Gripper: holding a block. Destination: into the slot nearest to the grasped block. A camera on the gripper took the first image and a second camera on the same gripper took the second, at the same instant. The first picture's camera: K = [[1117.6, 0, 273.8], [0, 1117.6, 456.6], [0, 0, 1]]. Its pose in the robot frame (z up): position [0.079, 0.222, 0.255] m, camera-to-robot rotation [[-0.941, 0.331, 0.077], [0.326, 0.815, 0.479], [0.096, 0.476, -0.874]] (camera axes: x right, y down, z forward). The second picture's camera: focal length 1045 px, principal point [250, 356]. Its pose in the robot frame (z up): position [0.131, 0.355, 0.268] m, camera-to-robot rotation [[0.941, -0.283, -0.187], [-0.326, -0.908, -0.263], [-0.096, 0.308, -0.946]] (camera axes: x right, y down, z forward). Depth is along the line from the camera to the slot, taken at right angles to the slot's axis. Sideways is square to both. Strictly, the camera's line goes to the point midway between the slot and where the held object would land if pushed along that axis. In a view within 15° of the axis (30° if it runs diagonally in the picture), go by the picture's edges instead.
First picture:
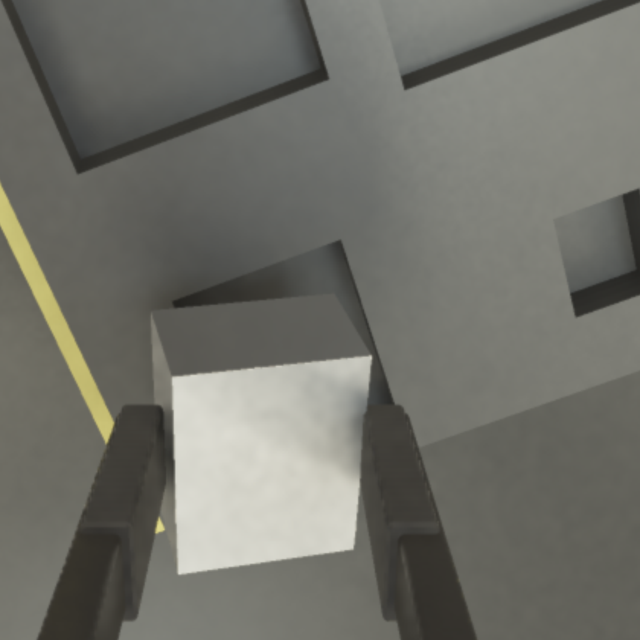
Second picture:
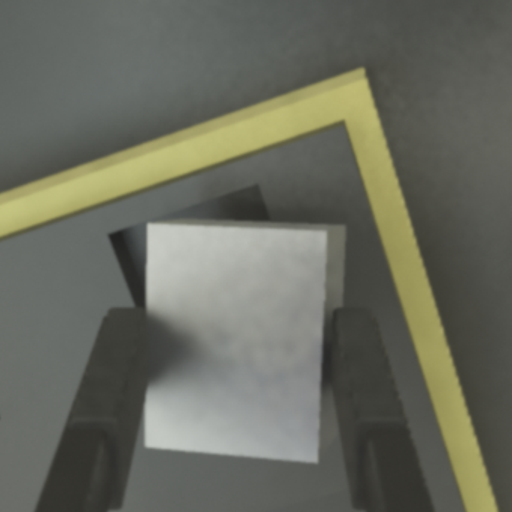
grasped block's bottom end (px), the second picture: [260, 326]
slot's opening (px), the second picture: [215, 303]
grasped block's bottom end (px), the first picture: [242, 401]
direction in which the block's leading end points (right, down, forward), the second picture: [0.24, -0.16, 0.96]
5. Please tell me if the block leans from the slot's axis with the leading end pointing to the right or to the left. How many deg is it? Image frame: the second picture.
10.8° right
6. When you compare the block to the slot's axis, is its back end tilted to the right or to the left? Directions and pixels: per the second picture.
left
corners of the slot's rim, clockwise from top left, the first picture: [171, 301], [341, 239], [402, 428], [247, 482]
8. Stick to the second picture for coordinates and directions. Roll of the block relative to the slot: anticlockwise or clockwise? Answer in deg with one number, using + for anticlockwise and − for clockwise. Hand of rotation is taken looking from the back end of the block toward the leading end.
-19.4
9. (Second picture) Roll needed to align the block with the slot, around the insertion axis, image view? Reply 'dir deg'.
ccw 19.4
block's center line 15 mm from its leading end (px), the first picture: [262, 450]
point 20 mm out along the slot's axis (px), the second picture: [202, 331]
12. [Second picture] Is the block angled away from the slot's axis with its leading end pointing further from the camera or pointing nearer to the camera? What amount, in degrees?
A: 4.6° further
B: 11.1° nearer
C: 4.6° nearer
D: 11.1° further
A
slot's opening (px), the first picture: [291, 367]
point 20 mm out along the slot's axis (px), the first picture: [304, 413]
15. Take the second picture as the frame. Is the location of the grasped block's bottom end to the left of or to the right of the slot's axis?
right
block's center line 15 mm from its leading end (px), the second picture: [240, 338]
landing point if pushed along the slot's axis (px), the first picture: [237, 367]
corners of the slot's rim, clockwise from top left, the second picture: [107, 234], [258, 183], [322, 371], [176, 414]
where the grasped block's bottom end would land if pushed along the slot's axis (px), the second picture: [266, 306]
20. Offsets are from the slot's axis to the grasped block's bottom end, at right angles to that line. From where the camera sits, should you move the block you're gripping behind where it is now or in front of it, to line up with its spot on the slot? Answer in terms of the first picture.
Behind
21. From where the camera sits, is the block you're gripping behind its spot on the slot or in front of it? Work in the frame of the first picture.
In front
